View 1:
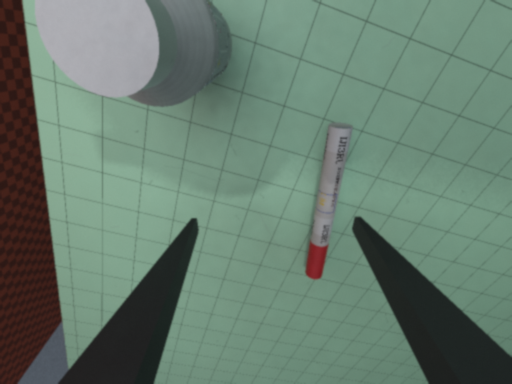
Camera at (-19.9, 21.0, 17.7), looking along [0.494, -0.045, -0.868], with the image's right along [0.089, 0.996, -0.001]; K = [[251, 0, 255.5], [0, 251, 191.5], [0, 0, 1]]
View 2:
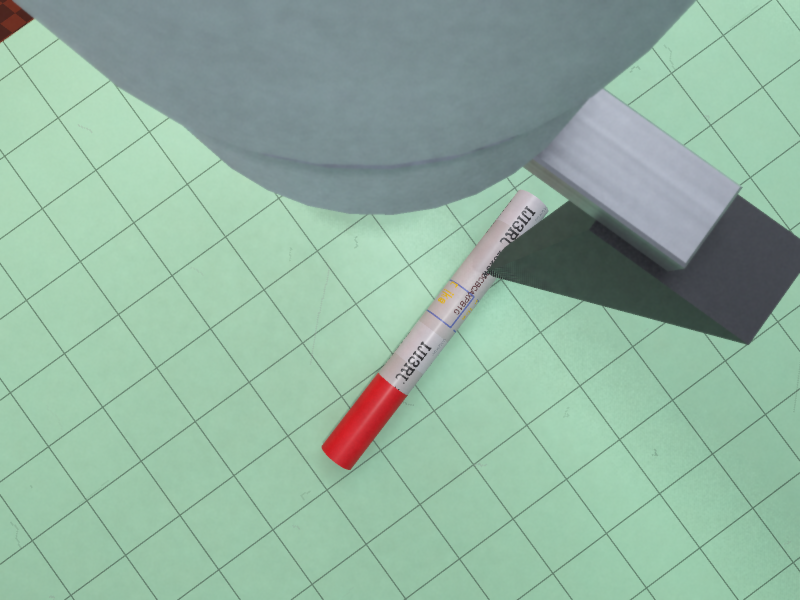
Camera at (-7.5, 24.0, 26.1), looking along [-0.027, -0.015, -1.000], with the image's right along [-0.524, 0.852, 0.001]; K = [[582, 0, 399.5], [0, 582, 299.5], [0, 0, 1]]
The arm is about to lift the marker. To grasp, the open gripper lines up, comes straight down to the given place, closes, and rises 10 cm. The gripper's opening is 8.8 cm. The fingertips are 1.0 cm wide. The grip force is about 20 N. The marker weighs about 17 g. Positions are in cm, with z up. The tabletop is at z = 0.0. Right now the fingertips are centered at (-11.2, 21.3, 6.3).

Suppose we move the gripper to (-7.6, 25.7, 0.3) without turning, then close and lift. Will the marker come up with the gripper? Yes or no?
Yes

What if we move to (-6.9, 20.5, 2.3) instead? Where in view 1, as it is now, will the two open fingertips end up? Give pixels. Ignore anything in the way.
(208, 238) and (320, 237)

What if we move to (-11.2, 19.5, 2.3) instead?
(183, 191) and (307, 190)

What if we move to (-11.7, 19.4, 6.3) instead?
(161, 219) and (318, 217)

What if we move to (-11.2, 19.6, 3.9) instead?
(179, 203) and (314, 202)

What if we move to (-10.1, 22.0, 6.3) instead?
(212, 238) and (362, 237)

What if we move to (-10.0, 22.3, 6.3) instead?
(217, 239) and (367, 237)

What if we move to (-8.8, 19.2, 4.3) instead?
(180, 237) and (308, 236)
